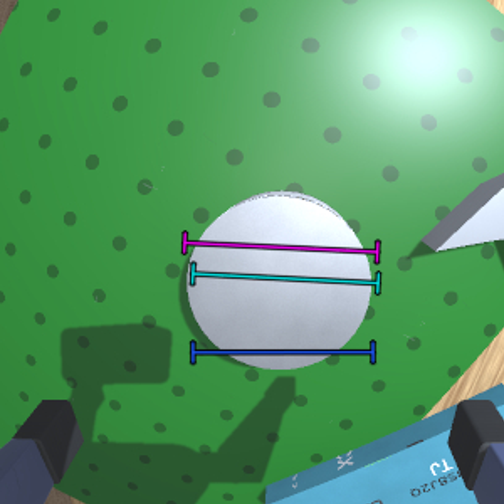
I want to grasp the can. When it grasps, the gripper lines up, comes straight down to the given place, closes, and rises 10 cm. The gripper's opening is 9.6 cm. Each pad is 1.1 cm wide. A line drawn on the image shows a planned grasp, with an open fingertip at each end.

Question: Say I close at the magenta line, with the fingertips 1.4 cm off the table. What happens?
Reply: It's held firmly, and lifts cleanly.
